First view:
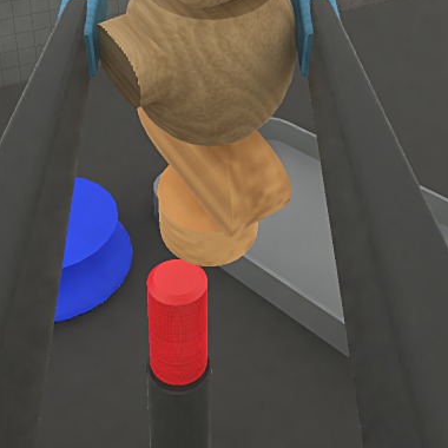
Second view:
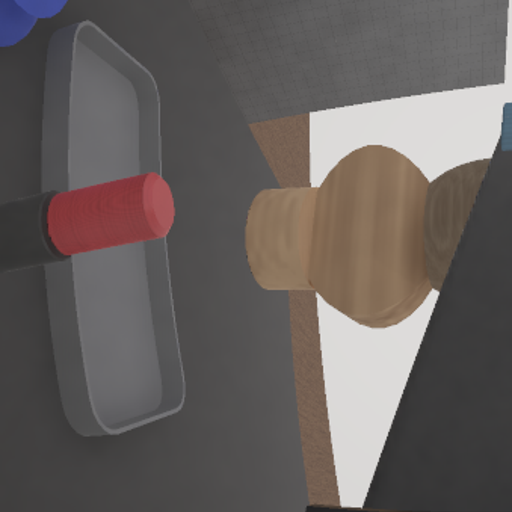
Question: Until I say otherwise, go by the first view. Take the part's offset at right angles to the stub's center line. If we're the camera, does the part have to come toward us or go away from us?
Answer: away from us
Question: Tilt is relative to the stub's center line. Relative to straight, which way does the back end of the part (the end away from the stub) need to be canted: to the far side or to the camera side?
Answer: Far side
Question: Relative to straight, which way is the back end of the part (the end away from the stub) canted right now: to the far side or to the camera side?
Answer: Camera side
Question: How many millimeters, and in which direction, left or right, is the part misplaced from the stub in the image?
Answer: 8.9 mm, right
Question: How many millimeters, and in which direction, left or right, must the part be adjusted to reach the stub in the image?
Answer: 8.9 mm, left
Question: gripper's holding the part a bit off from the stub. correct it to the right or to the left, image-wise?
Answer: to the left
